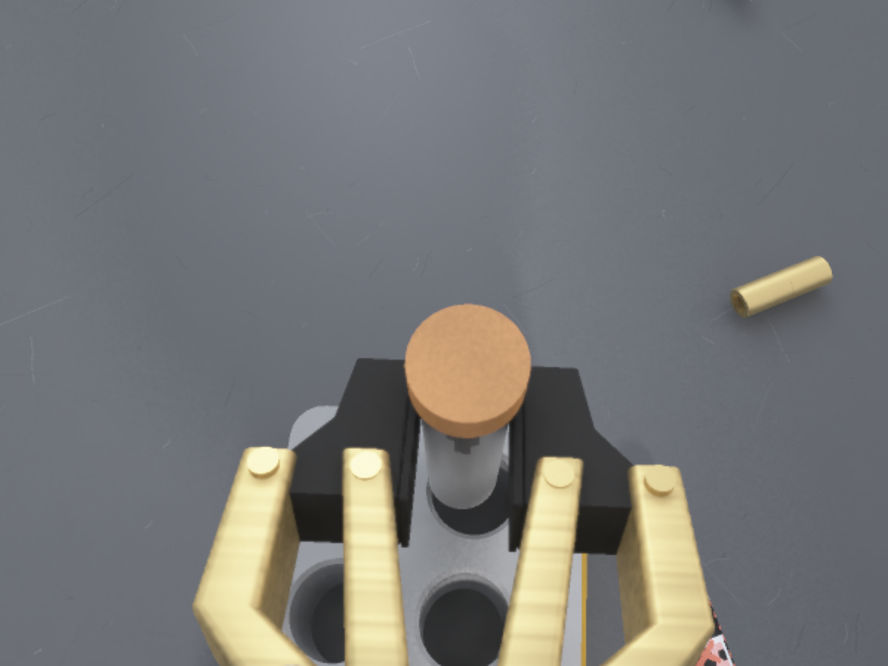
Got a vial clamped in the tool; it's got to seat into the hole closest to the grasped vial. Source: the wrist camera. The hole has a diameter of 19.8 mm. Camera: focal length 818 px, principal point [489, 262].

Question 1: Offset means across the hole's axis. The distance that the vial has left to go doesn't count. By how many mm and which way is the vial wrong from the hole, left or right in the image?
2.8 mm left
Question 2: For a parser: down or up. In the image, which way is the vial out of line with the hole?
up
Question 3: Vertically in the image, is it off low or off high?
High
